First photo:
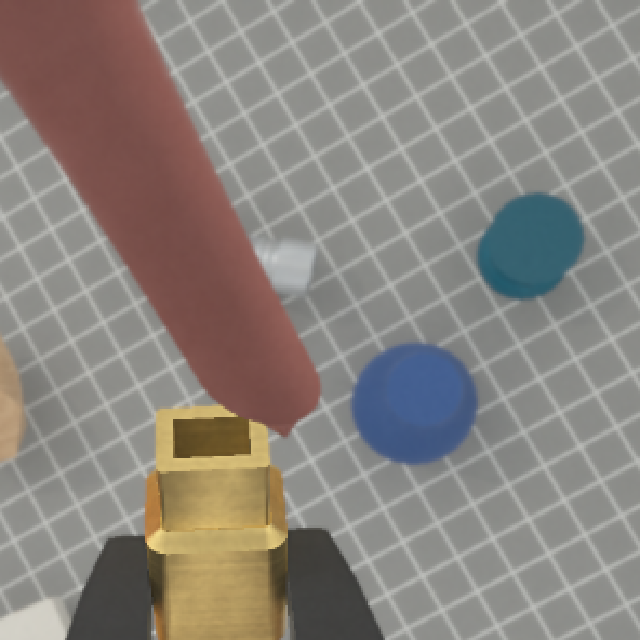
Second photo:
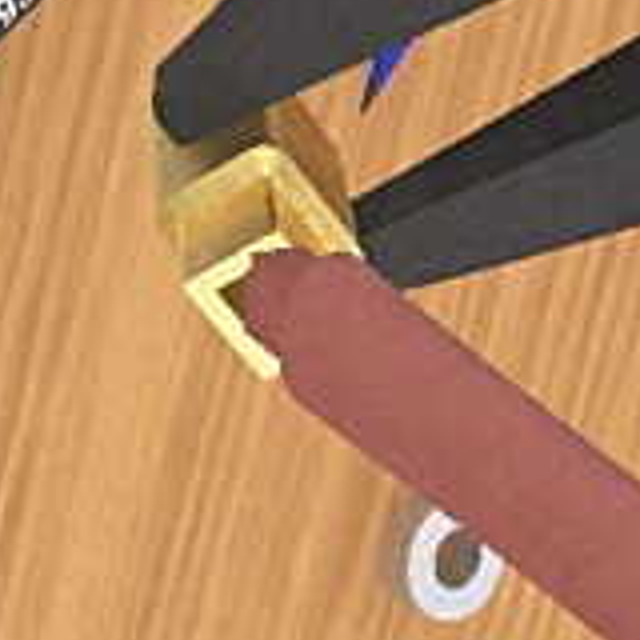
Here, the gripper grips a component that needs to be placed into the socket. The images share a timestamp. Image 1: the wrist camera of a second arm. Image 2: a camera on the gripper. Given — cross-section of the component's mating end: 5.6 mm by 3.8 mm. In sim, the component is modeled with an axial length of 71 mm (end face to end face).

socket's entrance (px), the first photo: (211, 437)
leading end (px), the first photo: (271, 402)
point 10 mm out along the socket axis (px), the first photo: (207, 344)
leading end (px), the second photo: (271, 287)
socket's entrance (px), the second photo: (271, 307)
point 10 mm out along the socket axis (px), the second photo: (284, 393)
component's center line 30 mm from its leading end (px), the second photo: (566, 517)
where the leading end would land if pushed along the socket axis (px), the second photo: (263, 236)
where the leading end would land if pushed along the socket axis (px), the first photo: (271, 457)

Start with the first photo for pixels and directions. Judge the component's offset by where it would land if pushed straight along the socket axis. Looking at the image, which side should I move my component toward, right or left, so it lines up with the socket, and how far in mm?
Left, 4.8 mm

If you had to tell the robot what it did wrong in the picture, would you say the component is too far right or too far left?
I'd say it's too far right.

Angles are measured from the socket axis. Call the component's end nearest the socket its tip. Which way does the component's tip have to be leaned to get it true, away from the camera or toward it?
Toward

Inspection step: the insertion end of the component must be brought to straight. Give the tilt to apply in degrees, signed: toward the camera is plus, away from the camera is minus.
25°

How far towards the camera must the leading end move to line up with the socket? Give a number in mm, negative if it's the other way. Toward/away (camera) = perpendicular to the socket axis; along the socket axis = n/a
-2.5

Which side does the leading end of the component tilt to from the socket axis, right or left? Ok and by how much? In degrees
right, 12 degrees

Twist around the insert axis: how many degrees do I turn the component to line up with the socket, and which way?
43°, counterclockwise

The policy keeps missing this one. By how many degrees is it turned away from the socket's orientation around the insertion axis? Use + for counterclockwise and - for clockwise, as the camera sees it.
-43°
